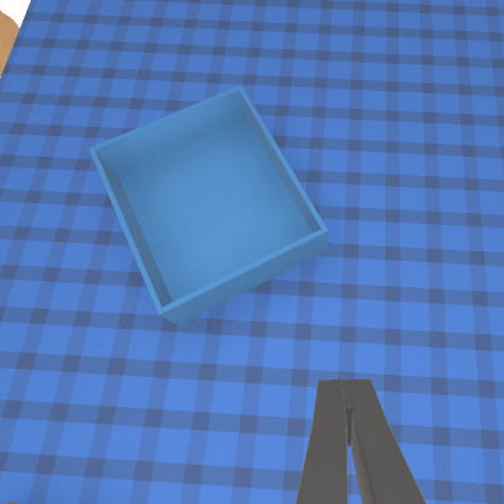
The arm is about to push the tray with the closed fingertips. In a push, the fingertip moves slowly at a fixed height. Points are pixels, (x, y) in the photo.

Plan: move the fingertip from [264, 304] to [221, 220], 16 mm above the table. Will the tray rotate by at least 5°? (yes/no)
no
